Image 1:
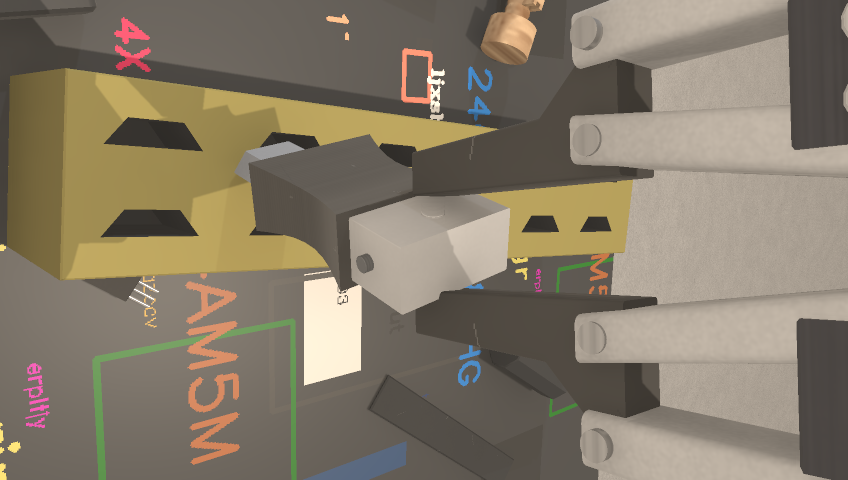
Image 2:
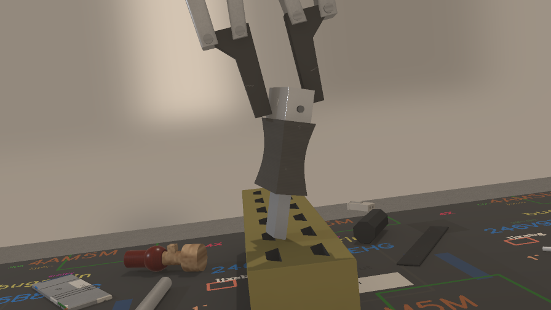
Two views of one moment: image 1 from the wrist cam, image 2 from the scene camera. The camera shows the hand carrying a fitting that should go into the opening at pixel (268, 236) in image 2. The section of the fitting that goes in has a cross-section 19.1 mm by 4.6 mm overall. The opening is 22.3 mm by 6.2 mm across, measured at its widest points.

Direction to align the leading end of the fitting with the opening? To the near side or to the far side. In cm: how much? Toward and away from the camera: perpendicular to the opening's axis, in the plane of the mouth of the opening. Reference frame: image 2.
Far side, 0.8 cm

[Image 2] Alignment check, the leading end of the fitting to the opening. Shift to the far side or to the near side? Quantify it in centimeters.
Far side, 0.8 cm

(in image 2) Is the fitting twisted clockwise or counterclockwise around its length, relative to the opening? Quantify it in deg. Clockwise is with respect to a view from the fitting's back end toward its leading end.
Counterclockwise, 17°

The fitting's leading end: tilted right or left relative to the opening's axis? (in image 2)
Left

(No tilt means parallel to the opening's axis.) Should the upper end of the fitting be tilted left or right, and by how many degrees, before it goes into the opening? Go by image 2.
Left, 12 degrees
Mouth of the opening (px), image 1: (293, 146)
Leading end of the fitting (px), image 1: (267, 154)
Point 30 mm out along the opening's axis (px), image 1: (362, 151)
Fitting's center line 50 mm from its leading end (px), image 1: (387, 220)
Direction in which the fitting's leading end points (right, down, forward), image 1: [-0.64, -0.34, 0.69]
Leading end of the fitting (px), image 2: (274, 235)
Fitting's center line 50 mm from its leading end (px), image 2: (286, 132)
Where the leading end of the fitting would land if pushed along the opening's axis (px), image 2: (274, 239)
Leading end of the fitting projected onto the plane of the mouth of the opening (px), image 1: (263, 154)

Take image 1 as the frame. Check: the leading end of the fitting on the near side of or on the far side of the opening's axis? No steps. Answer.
Near side

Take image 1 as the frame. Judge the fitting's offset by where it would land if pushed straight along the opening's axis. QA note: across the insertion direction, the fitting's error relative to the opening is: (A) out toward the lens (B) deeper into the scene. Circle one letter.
A
